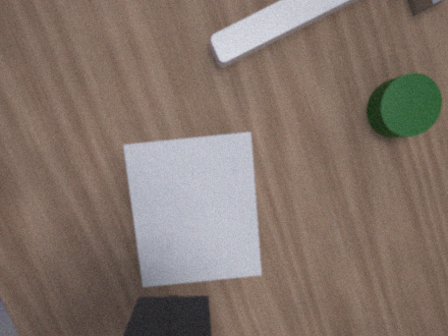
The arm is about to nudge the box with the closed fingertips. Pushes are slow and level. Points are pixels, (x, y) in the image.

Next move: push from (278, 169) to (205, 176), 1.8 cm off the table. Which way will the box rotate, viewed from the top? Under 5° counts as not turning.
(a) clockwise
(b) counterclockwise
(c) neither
b
